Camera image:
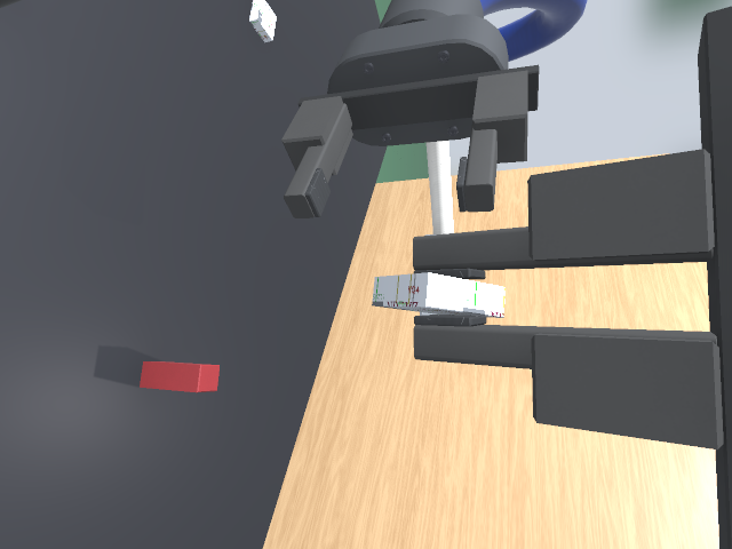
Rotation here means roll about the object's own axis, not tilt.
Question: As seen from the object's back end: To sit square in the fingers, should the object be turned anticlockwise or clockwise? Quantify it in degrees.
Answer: 7 deg anticlockwise

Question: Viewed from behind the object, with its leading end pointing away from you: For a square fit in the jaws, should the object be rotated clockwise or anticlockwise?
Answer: anticlockwise

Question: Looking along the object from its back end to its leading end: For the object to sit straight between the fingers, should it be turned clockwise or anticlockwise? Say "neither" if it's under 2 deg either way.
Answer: anticlockwise

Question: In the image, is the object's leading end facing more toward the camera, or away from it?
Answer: away

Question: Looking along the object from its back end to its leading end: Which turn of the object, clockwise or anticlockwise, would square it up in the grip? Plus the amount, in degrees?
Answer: 7 deg anticlockwise
